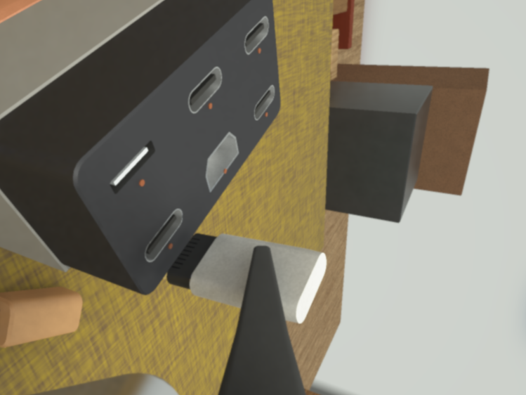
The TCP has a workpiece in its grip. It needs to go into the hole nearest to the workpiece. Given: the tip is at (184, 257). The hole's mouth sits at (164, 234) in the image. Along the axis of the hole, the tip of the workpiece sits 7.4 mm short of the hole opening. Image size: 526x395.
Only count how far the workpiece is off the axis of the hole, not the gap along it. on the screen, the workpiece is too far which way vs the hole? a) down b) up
a
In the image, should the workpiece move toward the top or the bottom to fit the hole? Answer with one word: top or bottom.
top
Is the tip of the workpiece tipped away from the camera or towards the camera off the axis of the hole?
away
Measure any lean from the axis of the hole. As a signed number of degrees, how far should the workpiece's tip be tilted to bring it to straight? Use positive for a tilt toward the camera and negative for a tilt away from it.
+9°
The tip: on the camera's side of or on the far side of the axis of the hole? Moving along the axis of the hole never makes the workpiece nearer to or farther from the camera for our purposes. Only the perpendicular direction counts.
far side
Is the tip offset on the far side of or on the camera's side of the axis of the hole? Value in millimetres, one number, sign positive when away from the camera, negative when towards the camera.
4.7
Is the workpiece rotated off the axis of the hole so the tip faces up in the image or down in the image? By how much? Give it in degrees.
4° down
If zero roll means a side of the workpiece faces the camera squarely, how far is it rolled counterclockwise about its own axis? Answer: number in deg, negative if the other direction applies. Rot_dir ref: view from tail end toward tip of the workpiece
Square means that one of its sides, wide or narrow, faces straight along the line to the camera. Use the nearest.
-32
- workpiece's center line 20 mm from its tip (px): (233, 269)
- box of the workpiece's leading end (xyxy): [166, 233, 201, 283]
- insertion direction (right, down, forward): [-0.90, -0.25, 0.34]
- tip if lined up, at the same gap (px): (183, 240)
